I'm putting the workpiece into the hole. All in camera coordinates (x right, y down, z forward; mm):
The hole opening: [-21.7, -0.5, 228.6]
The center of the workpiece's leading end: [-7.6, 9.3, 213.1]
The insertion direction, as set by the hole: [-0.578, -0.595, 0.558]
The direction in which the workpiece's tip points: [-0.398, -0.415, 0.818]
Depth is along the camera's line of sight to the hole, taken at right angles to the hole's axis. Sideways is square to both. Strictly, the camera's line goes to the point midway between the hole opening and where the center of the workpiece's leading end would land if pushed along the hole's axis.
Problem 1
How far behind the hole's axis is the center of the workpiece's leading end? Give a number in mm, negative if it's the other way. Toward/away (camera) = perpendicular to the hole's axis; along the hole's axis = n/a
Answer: -3.7

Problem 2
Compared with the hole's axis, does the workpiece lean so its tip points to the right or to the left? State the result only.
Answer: right

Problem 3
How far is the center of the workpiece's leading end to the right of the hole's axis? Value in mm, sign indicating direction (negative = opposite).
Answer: 3.0

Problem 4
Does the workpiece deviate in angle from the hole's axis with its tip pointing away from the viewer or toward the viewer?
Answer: away
